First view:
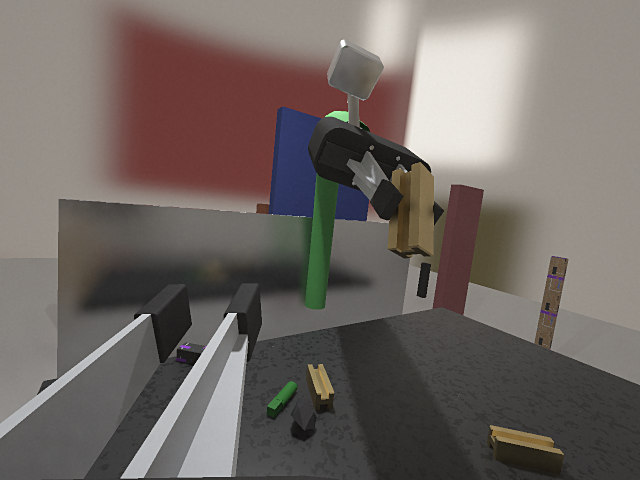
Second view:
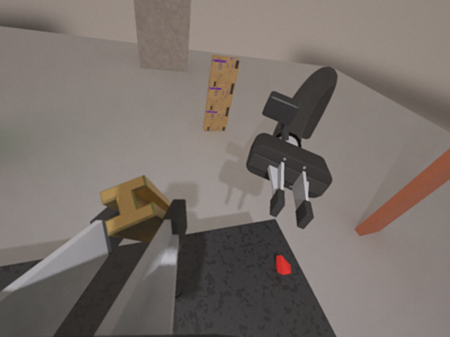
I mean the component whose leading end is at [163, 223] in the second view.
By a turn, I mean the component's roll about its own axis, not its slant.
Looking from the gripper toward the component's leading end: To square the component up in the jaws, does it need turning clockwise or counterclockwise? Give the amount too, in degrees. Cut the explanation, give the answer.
clockwise, 24 deg
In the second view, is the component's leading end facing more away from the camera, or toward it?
away
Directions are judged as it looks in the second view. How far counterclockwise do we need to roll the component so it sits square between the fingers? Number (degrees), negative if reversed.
-24
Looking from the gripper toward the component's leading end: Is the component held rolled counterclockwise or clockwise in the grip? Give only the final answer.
counterclockwise
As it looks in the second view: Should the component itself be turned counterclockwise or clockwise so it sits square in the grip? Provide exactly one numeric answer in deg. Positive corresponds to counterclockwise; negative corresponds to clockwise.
-24
